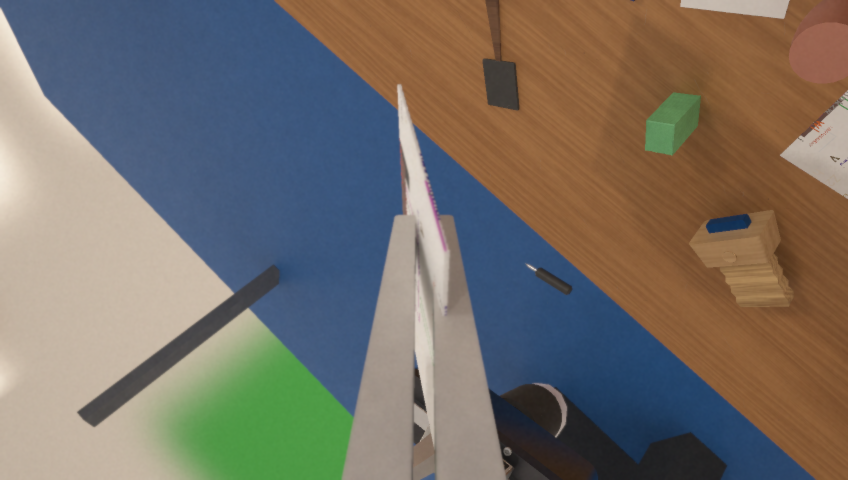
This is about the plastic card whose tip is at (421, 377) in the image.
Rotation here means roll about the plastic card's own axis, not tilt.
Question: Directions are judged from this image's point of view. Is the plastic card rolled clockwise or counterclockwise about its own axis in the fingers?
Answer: Counterclockwise
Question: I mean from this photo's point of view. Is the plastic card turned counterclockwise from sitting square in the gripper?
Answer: Yes
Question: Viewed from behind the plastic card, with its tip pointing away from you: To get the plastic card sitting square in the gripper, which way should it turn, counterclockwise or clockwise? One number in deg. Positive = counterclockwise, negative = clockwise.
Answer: -10
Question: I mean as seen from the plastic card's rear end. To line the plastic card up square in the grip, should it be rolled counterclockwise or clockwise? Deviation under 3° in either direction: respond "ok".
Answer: Clockwise
